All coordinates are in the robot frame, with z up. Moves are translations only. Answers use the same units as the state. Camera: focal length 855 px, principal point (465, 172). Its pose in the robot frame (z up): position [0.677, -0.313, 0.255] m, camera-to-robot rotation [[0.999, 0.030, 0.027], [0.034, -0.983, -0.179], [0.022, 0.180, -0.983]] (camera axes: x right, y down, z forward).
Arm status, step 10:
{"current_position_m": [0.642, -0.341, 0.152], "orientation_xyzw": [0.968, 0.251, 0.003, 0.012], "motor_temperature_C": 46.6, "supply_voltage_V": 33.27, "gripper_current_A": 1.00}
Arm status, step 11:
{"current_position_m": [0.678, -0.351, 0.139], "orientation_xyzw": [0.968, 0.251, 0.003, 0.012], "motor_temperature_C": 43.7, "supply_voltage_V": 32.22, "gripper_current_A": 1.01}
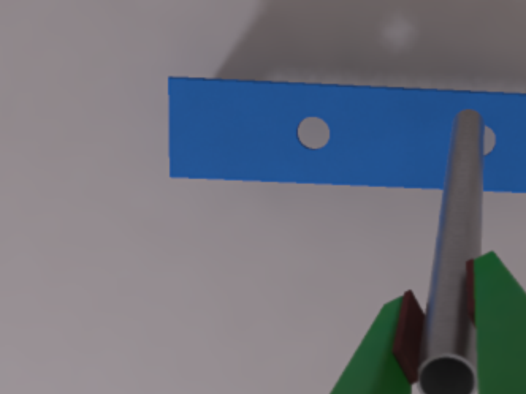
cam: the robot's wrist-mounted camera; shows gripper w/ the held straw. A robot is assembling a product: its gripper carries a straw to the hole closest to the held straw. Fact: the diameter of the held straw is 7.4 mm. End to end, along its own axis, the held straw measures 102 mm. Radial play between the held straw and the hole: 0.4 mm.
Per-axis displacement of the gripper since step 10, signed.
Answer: [0.036, -0.010, -0.013]
